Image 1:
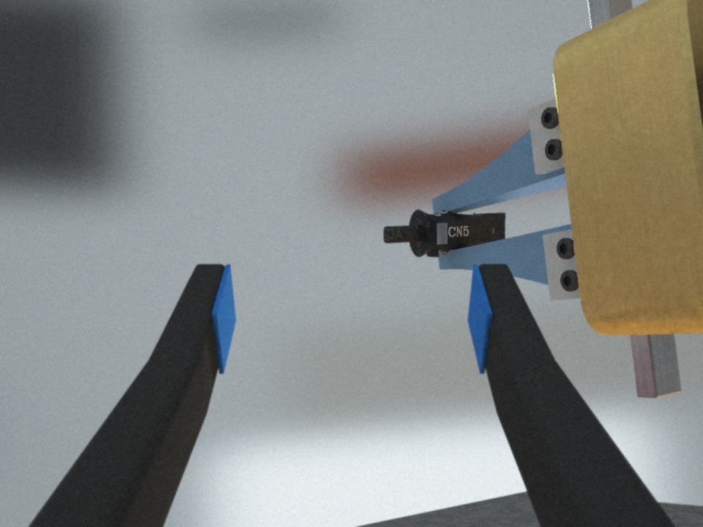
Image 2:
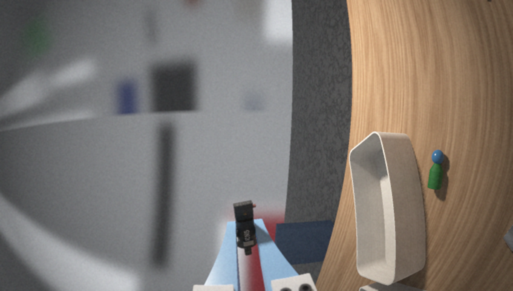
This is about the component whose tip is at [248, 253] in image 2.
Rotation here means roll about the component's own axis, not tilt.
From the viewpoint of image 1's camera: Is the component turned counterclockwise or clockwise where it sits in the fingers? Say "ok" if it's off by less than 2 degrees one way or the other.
clockwise
